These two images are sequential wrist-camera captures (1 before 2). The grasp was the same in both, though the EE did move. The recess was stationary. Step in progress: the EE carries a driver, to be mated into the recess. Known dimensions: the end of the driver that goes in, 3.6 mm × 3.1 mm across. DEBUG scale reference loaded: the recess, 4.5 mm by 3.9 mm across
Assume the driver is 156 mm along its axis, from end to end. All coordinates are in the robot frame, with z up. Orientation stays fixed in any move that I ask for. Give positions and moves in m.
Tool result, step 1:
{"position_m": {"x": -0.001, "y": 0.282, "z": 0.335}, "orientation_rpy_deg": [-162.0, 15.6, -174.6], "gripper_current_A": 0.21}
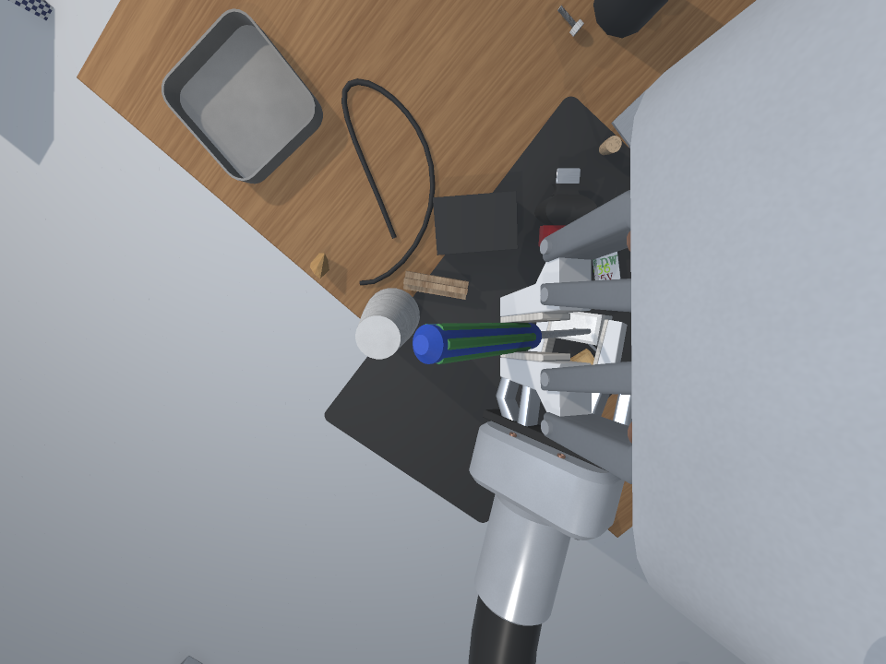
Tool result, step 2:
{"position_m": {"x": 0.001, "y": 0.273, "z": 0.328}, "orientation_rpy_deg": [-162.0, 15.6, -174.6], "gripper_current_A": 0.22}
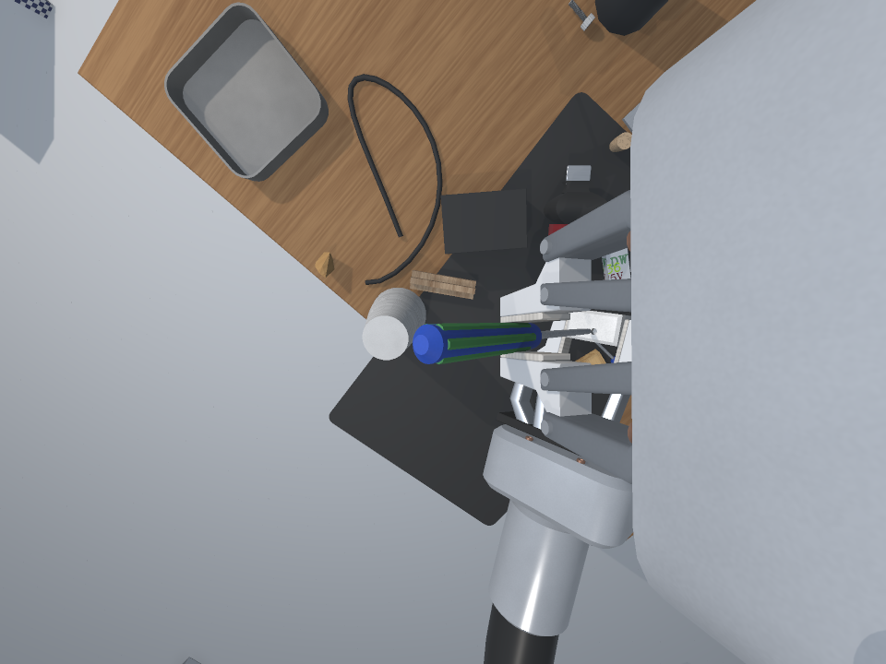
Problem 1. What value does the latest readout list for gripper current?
0.22 A
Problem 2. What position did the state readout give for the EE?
{"x": 0.001, "y": 0.273, "z": 0.328}
